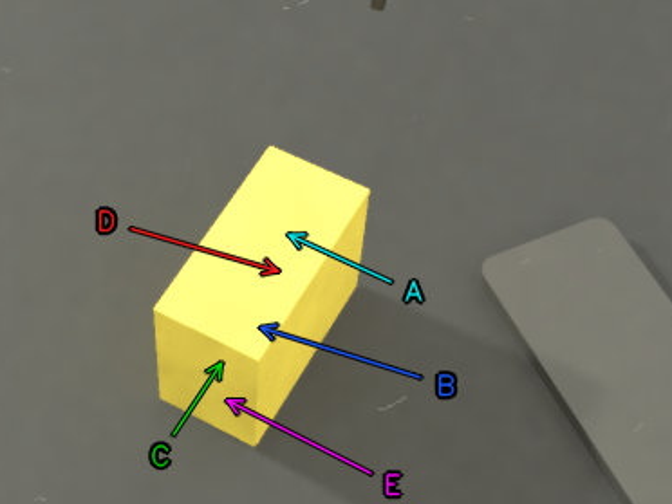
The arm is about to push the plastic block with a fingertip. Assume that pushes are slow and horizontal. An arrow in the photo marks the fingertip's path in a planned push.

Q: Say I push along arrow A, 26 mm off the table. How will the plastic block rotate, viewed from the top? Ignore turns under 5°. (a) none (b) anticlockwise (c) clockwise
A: b
